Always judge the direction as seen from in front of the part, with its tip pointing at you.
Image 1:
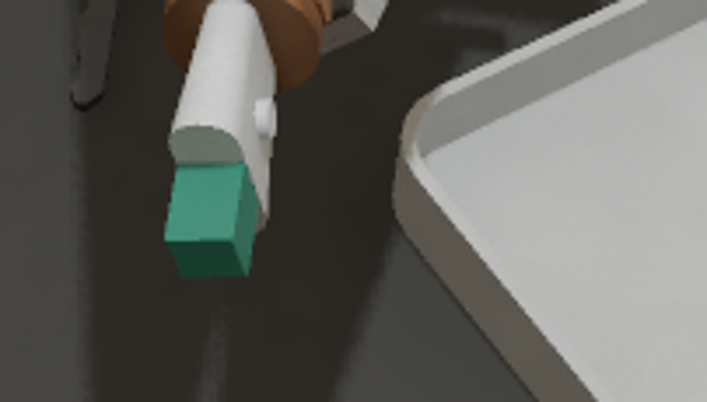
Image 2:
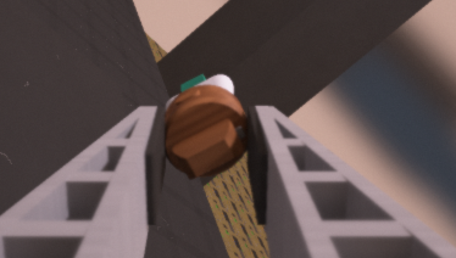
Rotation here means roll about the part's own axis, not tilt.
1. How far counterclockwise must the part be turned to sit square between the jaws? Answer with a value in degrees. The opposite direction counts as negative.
+27

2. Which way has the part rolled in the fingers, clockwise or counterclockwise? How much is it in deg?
27° clockwise
